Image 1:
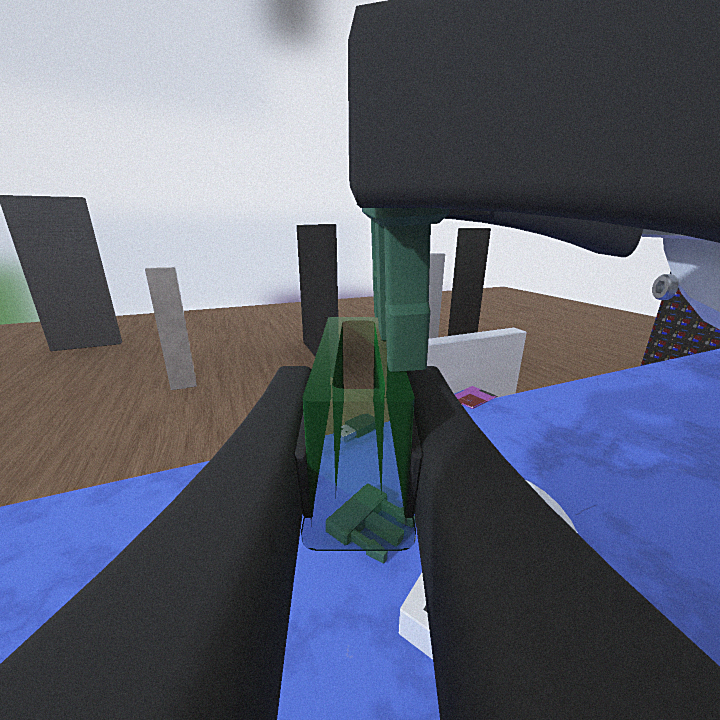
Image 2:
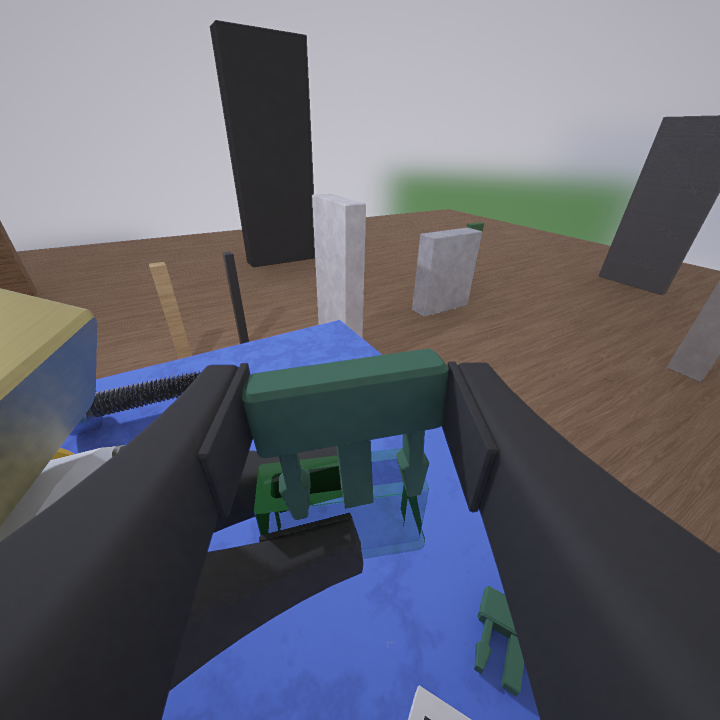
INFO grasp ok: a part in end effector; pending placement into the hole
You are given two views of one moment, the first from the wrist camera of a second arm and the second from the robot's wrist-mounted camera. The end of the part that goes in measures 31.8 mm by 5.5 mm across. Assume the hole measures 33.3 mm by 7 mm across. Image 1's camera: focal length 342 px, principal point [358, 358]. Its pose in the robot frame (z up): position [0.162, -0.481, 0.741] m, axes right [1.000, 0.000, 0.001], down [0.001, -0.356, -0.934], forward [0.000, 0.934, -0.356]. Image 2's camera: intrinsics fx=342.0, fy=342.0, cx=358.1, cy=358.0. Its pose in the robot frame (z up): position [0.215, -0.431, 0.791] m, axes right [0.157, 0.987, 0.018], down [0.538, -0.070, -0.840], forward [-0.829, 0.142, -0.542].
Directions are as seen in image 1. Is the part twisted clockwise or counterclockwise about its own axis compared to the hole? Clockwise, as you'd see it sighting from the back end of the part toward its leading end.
Counterclockwise

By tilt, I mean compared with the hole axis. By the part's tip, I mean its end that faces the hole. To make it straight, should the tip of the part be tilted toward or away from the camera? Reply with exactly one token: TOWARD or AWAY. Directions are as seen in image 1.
TOWARD

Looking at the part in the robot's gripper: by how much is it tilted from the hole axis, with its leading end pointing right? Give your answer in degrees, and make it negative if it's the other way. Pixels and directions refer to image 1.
3

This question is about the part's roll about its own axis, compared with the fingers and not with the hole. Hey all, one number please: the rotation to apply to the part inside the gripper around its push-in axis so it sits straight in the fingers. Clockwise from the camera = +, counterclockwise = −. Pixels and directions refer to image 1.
9°

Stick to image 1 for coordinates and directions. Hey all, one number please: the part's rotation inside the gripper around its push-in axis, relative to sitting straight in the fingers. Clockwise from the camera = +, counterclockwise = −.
-9°

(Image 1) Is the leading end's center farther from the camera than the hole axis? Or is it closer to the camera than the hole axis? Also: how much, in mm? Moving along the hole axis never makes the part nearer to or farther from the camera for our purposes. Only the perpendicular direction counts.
Farther, 3.2 mm

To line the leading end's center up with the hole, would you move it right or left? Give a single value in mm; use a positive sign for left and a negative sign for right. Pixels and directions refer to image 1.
6.4
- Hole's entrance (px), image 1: [358, 345]
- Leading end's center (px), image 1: [395, 335]
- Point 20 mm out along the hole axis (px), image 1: [358, 222]
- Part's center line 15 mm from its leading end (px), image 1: [394, 248]
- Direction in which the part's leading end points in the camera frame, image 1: [0.06, 0.91, 0.41]
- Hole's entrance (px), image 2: [341, 477]
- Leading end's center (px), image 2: [357, 496]
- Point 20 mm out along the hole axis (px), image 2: [339, 415]
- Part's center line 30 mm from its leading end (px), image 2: [348, 387]
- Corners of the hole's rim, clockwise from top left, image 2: [271, 473], [404, 457], [412, 480], [270, 499]
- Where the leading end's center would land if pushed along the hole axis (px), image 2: [357, 499]
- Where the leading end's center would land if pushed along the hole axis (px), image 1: [395, 340]

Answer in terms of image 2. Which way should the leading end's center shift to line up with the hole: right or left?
Left
